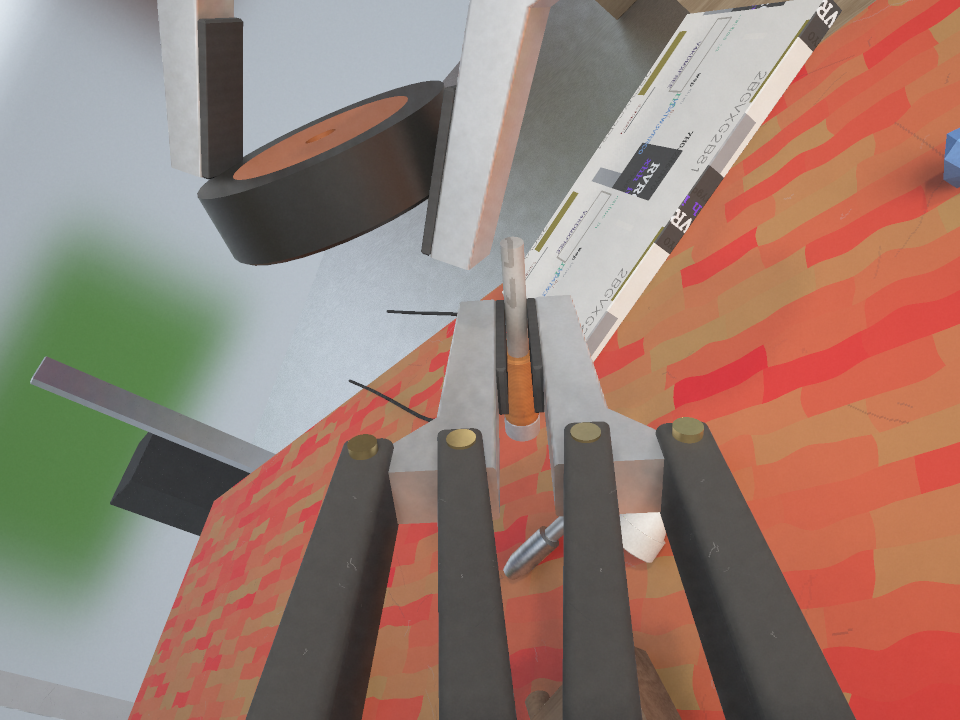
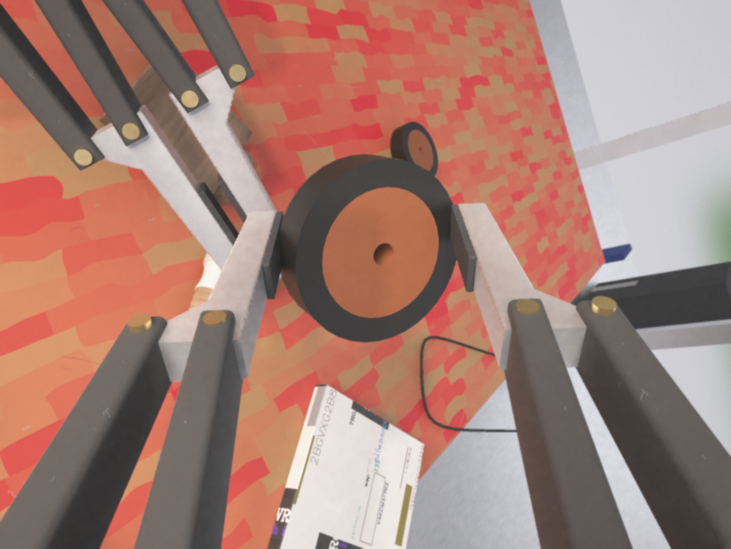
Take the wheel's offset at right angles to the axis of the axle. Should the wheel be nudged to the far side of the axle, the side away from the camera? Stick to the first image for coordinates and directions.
No
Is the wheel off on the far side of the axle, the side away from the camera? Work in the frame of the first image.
Yes
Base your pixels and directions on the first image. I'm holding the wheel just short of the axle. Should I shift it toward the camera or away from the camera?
I should shift it toward the camera.
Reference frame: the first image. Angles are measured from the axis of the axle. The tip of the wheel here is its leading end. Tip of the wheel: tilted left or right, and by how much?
Right by 15.3°
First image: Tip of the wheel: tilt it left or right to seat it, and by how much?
Left by 15.3°
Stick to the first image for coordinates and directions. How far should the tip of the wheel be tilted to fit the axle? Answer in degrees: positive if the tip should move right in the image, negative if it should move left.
-15.3°
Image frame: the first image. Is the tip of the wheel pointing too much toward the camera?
Yes
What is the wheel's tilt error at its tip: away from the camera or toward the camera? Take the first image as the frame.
The tip is off by 10.2° toward the camera.
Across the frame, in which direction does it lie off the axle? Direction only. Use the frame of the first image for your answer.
left
